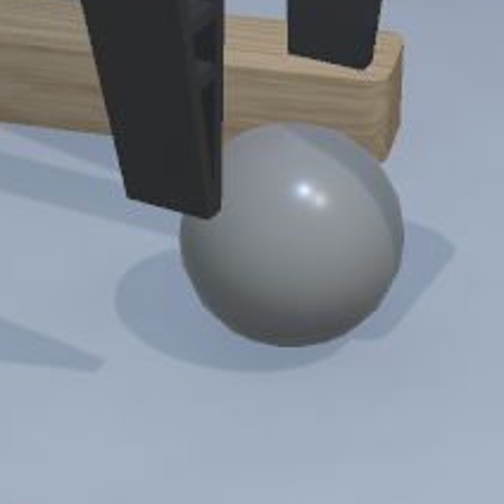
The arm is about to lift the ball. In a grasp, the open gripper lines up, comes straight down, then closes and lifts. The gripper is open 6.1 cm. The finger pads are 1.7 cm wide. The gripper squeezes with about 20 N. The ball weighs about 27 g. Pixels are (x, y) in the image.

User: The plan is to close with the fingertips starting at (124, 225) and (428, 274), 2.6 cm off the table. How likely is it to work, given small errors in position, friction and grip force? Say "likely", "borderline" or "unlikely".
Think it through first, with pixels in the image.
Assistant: Way in: clear.
The fingers overlap it by 1.8 cm from their tips.
Width at the pads: 4.2 cm
Once gripped, the pads press on it about 15° from head-on.
Weight: about 27 g
Center of mass: (291, 235), 1.2 cm horizontally from the middle of where it's gripped
The pads can hold that.
Answer: likely
